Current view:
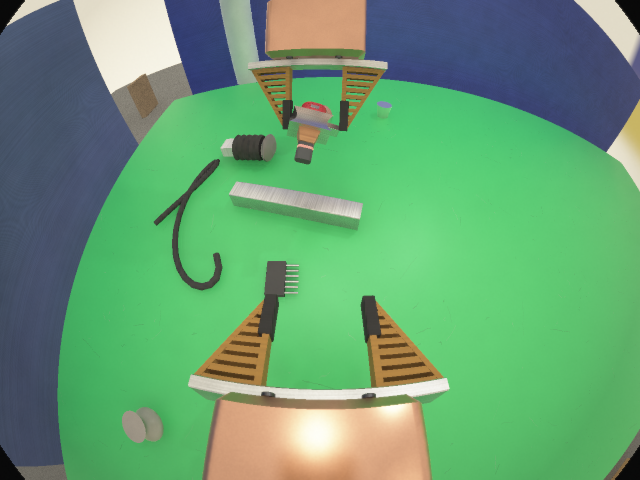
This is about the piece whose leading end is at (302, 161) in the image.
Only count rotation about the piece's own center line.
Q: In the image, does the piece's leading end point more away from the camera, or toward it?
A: Toward
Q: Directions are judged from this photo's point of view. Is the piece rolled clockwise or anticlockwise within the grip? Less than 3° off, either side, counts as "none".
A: Clockwise
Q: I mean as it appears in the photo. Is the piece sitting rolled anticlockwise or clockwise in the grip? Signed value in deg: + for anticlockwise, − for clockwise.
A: -17.2
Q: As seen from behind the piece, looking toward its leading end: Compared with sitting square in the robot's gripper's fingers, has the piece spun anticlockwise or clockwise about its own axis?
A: Anticlockwise
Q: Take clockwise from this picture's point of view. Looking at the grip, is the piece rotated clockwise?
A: Yes
